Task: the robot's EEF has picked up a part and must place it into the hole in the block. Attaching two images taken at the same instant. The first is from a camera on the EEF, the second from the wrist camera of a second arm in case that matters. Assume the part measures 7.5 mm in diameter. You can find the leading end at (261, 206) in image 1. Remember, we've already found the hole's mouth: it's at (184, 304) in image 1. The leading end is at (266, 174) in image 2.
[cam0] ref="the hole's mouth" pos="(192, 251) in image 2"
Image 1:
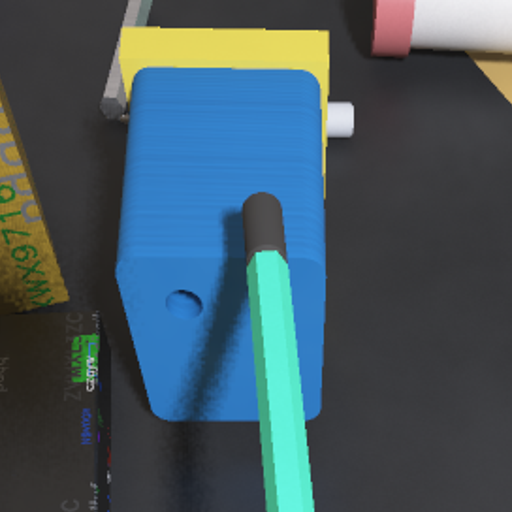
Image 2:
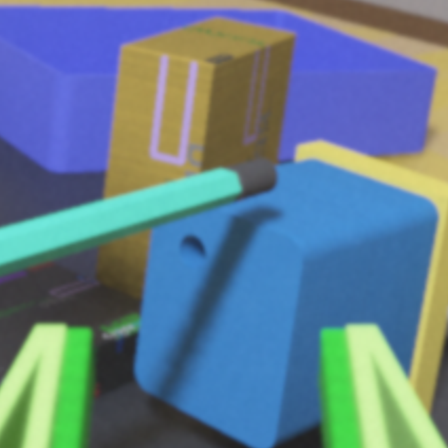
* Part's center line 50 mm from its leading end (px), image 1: (282, 429)
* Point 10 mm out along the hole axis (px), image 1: (182, 341)
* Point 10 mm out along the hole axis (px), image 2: (163, 260)
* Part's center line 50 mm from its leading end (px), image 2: (117, 218)
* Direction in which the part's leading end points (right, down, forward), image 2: [0.59, -0.15, 0.79]
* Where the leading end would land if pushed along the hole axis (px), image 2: (267, 174)
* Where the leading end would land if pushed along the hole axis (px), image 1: (261, 205)
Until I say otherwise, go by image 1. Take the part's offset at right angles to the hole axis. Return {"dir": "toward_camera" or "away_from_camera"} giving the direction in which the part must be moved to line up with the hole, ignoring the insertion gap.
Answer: {"dir": "away_from_camera"}
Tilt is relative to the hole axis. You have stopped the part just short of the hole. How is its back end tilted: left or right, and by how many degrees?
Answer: Right, 4°
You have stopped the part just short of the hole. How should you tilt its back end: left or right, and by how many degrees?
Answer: Left, 4°
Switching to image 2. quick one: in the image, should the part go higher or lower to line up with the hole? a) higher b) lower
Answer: b
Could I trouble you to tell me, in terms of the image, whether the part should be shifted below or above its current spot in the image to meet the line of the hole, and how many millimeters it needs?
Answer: Below, 12.5 mm
